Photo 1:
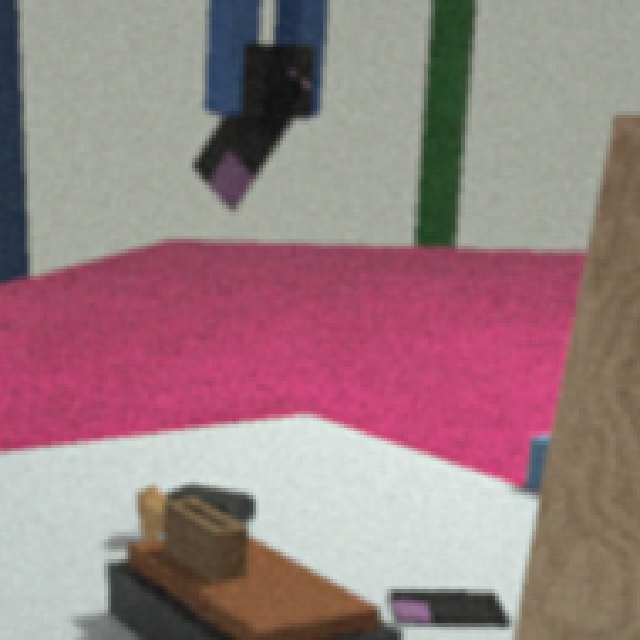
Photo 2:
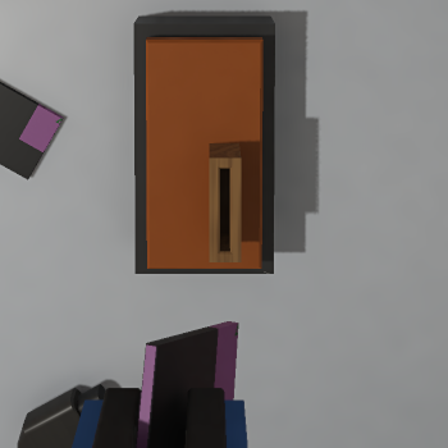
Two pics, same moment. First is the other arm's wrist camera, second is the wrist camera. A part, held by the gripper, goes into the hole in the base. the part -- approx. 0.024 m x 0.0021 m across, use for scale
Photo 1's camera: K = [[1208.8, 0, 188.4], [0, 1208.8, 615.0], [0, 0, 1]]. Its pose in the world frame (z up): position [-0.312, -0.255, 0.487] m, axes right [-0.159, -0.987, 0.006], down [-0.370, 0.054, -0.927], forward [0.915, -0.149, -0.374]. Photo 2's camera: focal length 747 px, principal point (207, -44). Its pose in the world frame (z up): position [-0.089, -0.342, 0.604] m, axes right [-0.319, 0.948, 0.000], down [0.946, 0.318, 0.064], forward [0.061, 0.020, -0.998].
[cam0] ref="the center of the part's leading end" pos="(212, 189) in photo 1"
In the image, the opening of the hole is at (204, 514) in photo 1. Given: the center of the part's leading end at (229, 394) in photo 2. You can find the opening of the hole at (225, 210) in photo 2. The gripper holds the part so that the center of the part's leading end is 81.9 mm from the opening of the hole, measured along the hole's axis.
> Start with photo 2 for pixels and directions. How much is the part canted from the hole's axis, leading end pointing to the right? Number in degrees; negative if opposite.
24
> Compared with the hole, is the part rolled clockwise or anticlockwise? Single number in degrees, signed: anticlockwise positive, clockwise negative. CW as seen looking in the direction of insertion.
0
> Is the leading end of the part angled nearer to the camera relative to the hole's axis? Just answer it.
No
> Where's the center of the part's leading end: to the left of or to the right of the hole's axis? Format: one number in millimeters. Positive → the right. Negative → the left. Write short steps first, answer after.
Leading end at (229, 394), hole at (225, 210)
Gap along the axis ≈ 81.9 mm
Pushed straight in, it lands at (221, 211)
Its miss has a component of 4.3 px to the left
Scale that way ≈ 3.43 px/mm
Offset = 4.3 / 3.43 = 1.3 mm
Answer: -1.3
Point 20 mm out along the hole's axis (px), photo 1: (205, 440)
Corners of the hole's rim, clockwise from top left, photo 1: (178, 502), (187, 501), (232, 526), (222, 527)
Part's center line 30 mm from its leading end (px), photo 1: (283, 76)
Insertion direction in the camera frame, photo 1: [-0.01, 0.93, 0.37]
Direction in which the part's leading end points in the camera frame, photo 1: [-0.55, 0.72, 0.43]
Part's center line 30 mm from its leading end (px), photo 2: (149, 432)
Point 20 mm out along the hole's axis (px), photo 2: (227, 241)
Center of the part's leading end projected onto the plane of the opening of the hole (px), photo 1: (208, 513)
